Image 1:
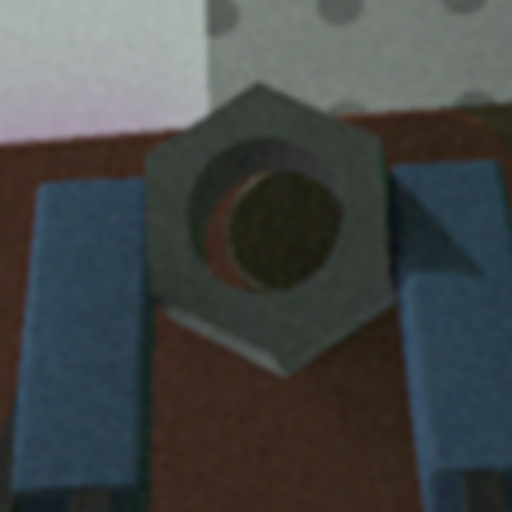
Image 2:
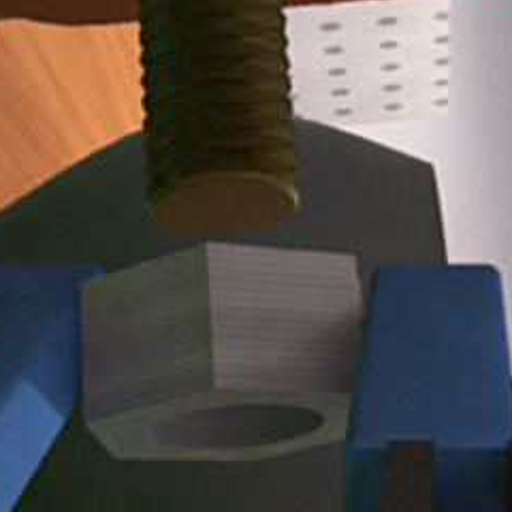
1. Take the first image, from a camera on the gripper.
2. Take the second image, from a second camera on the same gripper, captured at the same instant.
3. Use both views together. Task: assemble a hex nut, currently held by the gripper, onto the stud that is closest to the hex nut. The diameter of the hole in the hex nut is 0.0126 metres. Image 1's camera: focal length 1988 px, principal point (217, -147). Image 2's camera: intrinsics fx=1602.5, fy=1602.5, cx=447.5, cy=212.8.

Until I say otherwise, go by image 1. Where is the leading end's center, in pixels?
(279, 243)
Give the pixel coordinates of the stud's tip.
(289, 230)
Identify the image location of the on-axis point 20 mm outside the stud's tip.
(261, 171)
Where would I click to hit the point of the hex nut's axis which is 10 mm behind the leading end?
(264, 214)
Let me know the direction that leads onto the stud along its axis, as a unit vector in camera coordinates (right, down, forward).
[0.14, 0.40, 0.90]
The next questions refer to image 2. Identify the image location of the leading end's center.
(227, 291)
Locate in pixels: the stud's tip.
(224, 209)
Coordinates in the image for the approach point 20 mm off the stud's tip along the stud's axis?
(240, 466)
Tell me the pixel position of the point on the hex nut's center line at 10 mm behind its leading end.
(236, 425)
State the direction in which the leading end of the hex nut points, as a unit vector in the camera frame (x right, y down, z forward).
[-0.11, -0.93, 0.35]
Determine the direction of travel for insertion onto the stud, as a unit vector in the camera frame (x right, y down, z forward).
[-0.11, -0.93, 0.35]
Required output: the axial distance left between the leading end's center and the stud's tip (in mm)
7.6
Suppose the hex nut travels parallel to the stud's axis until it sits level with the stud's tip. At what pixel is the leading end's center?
(221, 195)
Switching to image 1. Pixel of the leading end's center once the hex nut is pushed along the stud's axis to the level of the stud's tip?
(289, 263)
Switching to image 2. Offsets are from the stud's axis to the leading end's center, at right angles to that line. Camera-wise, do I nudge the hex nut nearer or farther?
farther
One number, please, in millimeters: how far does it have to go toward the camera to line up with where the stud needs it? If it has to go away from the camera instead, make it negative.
-2.9 mm
